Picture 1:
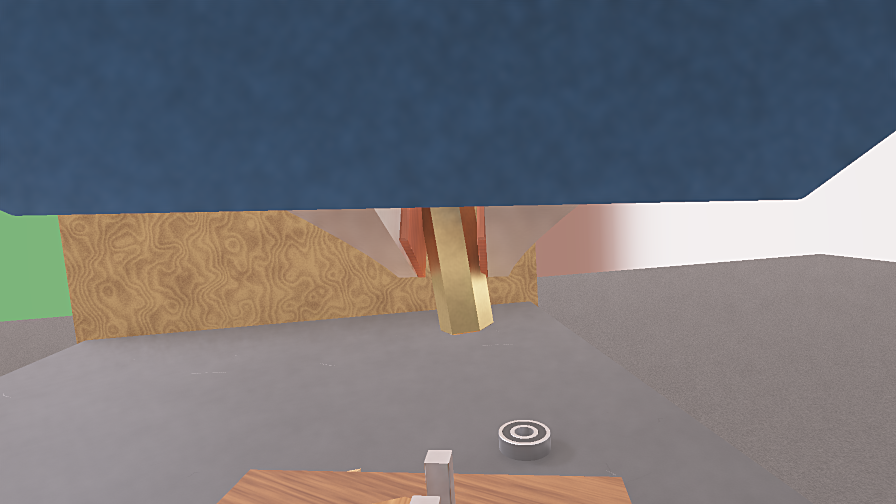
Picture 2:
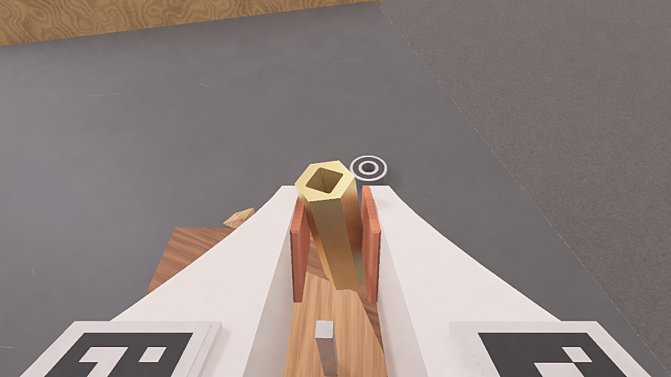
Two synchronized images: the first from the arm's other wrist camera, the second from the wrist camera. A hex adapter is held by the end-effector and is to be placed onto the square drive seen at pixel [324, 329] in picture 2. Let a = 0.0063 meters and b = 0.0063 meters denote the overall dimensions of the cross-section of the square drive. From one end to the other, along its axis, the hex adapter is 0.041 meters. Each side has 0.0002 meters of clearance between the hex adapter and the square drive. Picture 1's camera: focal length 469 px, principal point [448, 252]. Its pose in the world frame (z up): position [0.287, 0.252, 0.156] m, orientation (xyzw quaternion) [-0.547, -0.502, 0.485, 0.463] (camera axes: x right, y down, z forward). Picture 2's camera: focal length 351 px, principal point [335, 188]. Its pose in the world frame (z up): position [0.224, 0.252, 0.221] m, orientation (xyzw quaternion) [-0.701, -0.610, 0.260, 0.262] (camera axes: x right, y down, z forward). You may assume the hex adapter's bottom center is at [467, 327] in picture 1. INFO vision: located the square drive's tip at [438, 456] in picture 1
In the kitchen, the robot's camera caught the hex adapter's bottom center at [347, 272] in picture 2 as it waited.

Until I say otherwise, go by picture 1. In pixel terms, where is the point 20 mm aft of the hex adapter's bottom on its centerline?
[454, 251]
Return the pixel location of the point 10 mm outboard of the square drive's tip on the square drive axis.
[435, 419]
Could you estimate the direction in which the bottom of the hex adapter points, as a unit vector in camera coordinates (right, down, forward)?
[0.17, 0.98, 0.08]
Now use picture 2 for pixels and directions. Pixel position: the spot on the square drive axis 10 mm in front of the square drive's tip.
[322, 317]
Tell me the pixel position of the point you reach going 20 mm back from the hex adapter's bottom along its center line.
[337, 234]
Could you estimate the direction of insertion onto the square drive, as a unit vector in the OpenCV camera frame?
[0.04, 0.68, 0.73]
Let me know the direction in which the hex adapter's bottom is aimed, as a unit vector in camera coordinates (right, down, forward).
[0.15, 0.68, 0.72]
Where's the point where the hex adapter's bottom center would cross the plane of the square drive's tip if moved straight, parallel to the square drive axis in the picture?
[348, 315]
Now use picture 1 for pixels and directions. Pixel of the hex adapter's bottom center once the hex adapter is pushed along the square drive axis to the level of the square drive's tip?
[474, 446]
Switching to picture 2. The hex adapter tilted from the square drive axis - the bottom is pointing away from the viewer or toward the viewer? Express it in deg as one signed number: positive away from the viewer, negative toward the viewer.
-0.9
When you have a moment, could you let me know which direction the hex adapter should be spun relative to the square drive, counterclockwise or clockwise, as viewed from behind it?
Counterclockwise
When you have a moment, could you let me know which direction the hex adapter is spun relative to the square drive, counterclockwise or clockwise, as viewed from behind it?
Clockwise
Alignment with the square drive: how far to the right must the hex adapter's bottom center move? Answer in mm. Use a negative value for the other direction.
-10
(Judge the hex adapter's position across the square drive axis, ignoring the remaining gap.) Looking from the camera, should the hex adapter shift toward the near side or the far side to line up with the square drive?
Near side
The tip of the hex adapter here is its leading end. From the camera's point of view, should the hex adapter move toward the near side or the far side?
Toward the near side.
